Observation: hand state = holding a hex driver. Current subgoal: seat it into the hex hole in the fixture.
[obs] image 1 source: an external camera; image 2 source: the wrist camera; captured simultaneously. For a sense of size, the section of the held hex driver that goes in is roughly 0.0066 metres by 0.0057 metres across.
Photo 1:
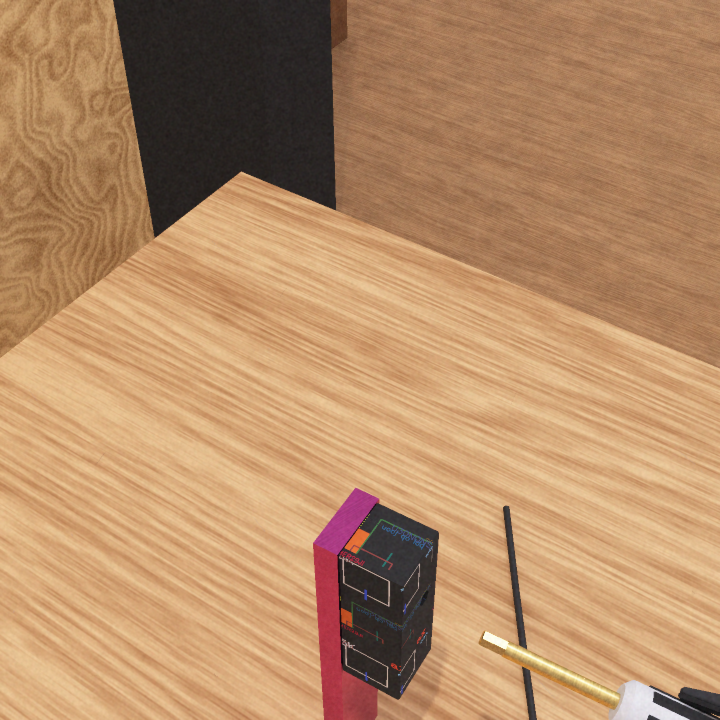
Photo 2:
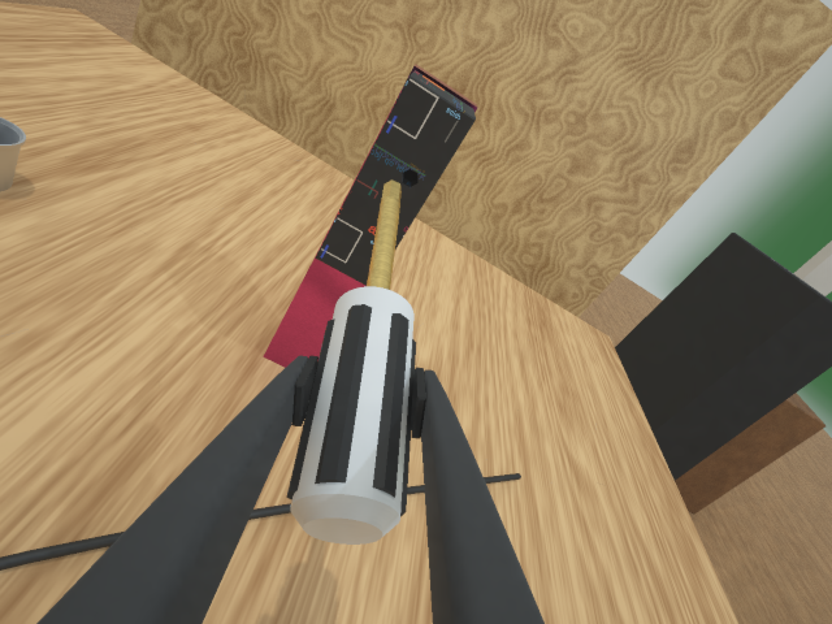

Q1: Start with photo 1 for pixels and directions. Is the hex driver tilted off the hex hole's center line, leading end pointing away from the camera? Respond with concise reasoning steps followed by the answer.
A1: If it were straight, the hex driver would be seen about 80° from end-on
It's seen about 96° from end-on
Its back end leans 96 - 80 = 16° away from the camera, so its leading end points towards the camera
Final answer: no
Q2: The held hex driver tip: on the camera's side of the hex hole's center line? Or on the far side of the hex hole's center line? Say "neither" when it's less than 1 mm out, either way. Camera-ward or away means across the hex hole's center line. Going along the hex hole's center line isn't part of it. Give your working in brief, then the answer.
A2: Photo 1: leading end at (481, 637), hex hole at (424, 598)
Photo 2: leading end at (392, 187), hex hole at (409, 178)
Let g be the gap along the axis, d the offset away from photo 1's camera, and s the offset downward in photo 1
s ≈ 3.6 mm
In photo 1 it looks 26.0 mm out along the axis: 0.97 g + 0.24 d = 26.0
In photo 2 it looks 4.7 mm out along the axis: 0.27 g + 0.92 d + 0.29 s = 4.7
Solving: g = 27.8 mm, d = -4.2 mm
Final answer: camera's side
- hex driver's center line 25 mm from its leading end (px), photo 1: (540, 665)
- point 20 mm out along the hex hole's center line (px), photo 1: (469, 620)
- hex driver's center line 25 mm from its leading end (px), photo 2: (386, 232)
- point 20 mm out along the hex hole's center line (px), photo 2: (405, 192)
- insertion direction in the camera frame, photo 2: [0.07, -0.51, 0.86]
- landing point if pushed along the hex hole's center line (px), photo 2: (400, 167)
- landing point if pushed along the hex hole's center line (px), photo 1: (418, 605)
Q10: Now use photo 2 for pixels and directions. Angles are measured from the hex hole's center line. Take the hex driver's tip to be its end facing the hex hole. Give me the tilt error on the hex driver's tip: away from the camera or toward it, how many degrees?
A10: Toward the camera, 15°
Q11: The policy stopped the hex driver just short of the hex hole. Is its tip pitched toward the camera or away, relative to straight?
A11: Its tip is pitched toward the camera.
